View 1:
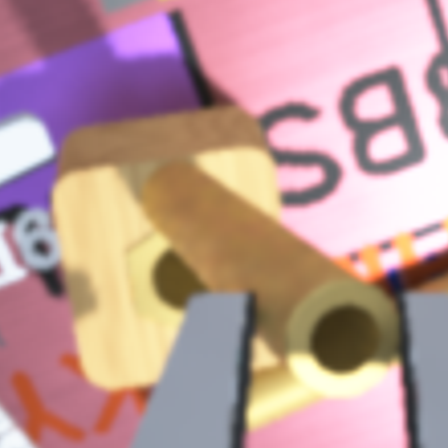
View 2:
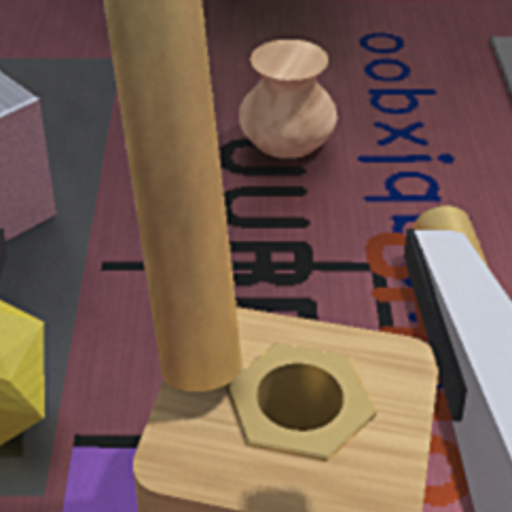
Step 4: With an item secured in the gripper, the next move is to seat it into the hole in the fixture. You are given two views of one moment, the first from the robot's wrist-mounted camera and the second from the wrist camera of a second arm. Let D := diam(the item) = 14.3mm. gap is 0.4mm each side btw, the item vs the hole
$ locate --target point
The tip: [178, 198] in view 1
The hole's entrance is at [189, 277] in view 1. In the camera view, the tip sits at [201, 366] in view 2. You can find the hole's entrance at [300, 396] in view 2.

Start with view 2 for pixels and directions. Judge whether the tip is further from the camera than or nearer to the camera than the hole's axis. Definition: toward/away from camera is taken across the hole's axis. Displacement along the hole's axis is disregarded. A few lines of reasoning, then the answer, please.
View 2: tip at [201, 366], hole at [300, 396]
View 1: tip at [178, 198], hole at [189, 277]
Let g be the gap along the axis, d the offset away from view 2's camera, and s the offset to the right in view 2
s ≈ -17.1 mm
In view 2 it looks 3.9 mm out along the axis: 0.65 g + 0.76 d + 0.06 s = 3.9
In view 1 it looks -0.1 mm across the axis (right is positive): 0.97 d + 0.23 s = -0.1
Solving: g = 3.0 mm, d = 4.0 mm
Answer: further
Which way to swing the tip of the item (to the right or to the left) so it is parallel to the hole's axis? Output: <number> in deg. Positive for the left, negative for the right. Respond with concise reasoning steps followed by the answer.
Tip at [201, 366]
50 mm back along its center line: [166, 101]
If it were straight, that would be at [192, 133]
The difference has a component of 31.0 px to the left
At about 6.68 px/mm, that's 31.0 / 6.68 = 4.6 mm
Its tail end leans asin(4.6 / 50) = 5° that way, so its tip points to the right
Answer: 5
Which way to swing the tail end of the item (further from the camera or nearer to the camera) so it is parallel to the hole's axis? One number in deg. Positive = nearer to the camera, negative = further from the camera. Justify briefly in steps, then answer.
If it were straight, the item would be seen about 42° from end-on
It's seen about 54° from end-on
Its tail end leans 54 - 42 = 12° further from the camera, so its tip points nearer to the camera
Answer: 12
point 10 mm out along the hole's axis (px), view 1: [191, 298]
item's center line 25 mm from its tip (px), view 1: [208, 224]
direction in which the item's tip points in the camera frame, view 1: [-0.32, -0.21, 0.92]
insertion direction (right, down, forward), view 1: [-0.16, -0.37, 0.92]
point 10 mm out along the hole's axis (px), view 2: [302, 356]
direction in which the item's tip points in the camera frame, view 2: [0.11, 0.89, 0.44]
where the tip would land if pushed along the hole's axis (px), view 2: [202, 377]
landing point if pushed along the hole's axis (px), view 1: [177, 193]
